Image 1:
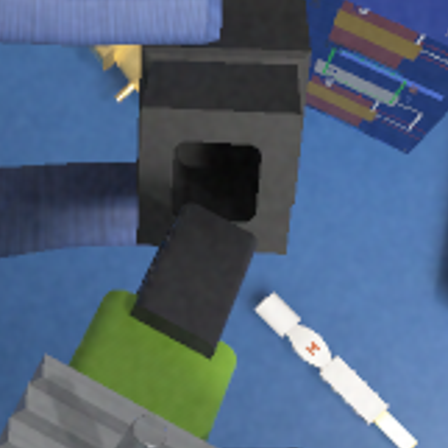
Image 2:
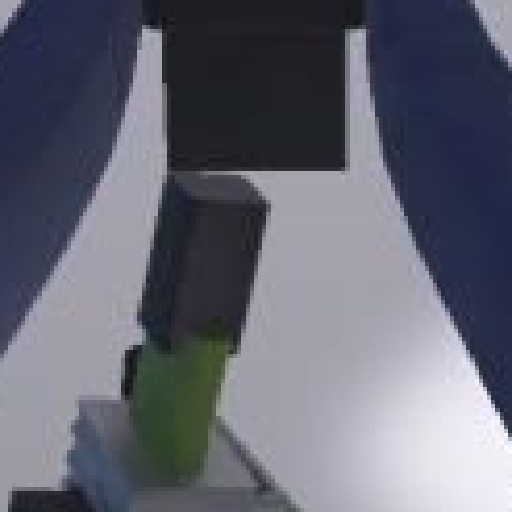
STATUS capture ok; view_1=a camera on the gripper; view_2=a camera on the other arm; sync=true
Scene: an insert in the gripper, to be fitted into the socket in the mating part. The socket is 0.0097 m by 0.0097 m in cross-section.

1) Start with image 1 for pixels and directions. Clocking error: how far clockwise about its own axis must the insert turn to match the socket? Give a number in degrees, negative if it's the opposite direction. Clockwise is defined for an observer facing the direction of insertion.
-23
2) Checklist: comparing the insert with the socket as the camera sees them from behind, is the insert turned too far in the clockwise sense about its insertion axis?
Yes
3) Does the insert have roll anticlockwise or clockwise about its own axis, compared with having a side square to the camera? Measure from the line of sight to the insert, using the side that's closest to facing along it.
clockwise
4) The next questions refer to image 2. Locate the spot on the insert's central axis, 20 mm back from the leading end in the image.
[183, 354]
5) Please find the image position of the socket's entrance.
[259, 128]
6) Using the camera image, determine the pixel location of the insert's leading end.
[218, 186]
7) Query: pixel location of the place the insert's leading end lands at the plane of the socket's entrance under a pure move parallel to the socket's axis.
[216, 129]
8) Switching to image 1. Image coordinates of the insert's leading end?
[207, 244]
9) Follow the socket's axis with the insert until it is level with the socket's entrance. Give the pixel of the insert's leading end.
[210, 215]
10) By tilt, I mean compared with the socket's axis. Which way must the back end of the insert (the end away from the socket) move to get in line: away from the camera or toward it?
Toward it
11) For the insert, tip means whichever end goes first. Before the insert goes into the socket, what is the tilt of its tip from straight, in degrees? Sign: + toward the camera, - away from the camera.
+12°
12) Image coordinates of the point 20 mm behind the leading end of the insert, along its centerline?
[152, 367]
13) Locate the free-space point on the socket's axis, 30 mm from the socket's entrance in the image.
[204, 322]
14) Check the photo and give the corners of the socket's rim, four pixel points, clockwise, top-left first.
[174, 140], [262, 145], [255, 223], [170, 217]
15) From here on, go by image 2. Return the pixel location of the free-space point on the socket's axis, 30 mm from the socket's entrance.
[262, 359]
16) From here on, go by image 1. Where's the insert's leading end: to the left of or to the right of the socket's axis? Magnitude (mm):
0.3 mm left
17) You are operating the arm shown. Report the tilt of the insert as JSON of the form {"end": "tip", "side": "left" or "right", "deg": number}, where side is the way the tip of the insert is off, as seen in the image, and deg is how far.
{"end": "tip", "side": "right", "deg": 13}
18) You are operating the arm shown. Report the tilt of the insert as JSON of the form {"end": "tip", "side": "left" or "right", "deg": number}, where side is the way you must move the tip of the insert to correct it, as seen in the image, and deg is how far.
{"end": "tip", "side": "left", "deg": 13}
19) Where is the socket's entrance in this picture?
[215, 182]
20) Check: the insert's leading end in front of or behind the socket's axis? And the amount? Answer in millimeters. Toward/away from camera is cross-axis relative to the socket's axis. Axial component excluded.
4.3 mm behind
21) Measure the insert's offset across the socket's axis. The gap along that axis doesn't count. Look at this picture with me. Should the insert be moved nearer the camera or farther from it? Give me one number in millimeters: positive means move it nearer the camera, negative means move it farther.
+4.3 mm
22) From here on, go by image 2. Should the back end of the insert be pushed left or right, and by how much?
Right, 12°
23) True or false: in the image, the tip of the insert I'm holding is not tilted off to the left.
True
